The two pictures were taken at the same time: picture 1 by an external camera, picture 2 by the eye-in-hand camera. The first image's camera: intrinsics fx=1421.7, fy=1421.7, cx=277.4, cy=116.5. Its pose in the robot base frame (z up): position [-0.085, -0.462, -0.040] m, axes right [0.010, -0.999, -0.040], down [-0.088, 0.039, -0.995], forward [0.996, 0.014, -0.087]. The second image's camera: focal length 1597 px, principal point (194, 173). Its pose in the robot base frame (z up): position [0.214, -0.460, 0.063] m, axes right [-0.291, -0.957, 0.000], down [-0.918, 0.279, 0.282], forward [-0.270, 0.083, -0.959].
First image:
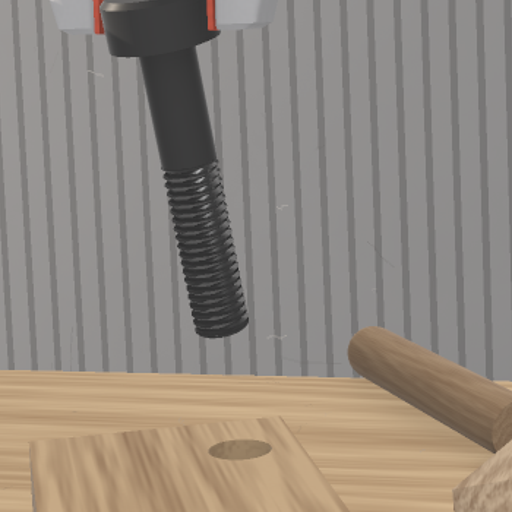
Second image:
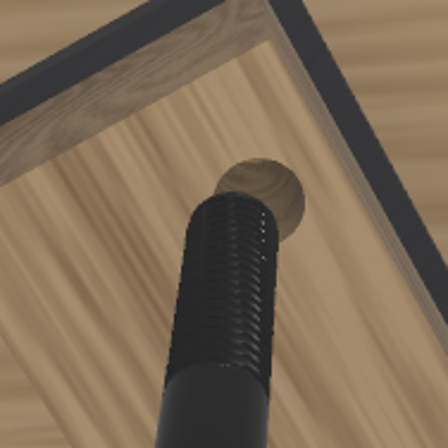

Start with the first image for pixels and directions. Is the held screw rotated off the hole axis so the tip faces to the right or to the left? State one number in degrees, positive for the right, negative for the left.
8.1

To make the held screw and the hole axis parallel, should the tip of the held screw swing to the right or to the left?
Left

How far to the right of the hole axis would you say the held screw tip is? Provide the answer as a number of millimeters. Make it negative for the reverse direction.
-2.1

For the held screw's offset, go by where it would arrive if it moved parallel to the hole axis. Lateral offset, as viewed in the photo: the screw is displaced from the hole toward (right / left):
Left

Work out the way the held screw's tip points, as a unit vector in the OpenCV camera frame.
[0.17, 0.95, 0.26]

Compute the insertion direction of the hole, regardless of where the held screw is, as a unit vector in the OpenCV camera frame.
[0.04, 1.00, 0.09]

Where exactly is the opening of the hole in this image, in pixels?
(240, 449)

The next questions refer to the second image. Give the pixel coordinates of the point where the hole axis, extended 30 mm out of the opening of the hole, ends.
(270, 292)

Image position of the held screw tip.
(233, 230)

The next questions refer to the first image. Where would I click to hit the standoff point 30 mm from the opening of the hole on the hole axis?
(232, 279)

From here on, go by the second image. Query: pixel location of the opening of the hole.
(258, 203)

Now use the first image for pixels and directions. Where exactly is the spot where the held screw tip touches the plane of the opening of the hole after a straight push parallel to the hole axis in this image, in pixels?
(227, 442)

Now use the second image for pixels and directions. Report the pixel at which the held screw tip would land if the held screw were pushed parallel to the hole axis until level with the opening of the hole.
(229, 174)

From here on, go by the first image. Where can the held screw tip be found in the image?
(222, 326)

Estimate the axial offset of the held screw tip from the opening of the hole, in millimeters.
20.8

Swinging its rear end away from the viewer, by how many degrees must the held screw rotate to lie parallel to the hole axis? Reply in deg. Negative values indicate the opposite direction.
10.1

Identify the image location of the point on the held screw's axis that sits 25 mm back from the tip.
(195, 194)

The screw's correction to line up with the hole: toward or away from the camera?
Toward

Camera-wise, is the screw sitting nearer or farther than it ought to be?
farther

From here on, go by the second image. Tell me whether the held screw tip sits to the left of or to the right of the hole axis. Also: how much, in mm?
3.2 mm left

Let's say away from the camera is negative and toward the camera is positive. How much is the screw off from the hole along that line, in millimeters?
+3.9 mm

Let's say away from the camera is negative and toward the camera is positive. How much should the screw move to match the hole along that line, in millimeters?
-3.9 mm
